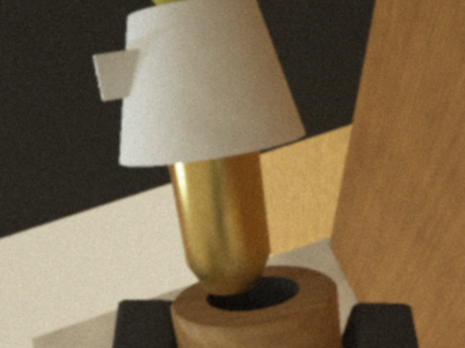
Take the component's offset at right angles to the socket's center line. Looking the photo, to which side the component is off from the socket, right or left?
Left

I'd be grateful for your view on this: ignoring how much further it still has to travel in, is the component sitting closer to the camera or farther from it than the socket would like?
closer
